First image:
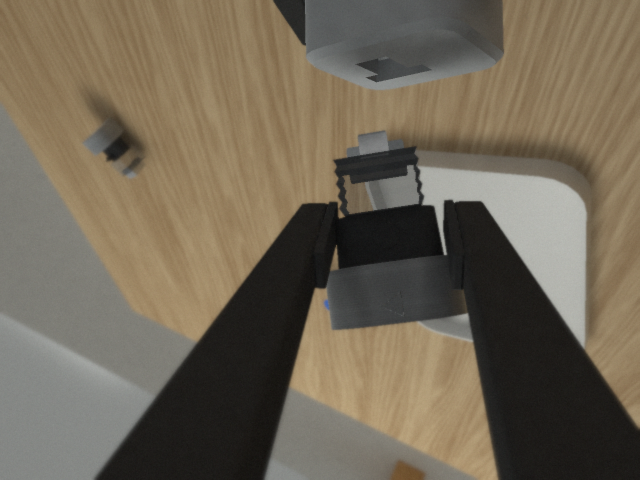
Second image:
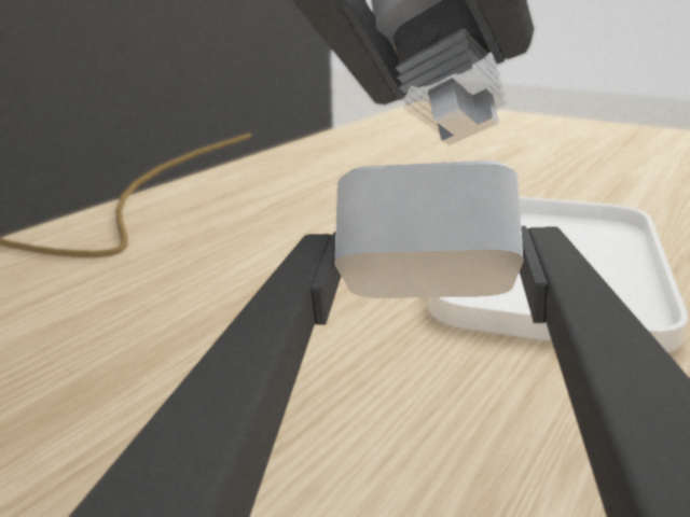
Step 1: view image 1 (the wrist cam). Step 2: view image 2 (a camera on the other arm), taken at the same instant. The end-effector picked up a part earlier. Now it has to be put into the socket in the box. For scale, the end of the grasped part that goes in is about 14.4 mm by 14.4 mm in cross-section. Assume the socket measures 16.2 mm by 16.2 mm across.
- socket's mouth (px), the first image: (387, 68)
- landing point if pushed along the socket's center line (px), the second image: (462, 190)
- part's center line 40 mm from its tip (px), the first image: (396, 302)
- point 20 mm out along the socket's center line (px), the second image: (445, 120)
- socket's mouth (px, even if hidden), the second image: (447, 194)

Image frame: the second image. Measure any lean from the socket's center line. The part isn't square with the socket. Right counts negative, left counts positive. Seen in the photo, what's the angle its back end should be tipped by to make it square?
-8.4°

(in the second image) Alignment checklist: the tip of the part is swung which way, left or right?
right

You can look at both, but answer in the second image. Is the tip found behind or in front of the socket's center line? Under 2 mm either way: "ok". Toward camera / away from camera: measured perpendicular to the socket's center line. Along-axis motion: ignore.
ok

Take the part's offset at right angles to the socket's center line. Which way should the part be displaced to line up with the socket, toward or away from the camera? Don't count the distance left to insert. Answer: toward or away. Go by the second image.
away
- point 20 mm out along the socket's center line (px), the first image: (389, 150)
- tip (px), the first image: (373, 140)
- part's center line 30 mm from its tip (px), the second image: (439, 25)
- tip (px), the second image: (460, 125)
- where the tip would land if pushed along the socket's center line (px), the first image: (372, 69)
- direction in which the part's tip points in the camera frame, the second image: [0.12, 0.94, -0.32]

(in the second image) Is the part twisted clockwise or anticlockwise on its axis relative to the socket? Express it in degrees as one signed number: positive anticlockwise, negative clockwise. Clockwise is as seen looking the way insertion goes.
-28.4

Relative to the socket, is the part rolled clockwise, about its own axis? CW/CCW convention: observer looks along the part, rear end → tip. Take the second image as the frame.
yes
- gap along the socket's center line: 17.4 mm

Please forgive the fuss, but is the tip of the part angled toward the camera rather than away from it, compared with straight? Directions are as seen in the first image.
No
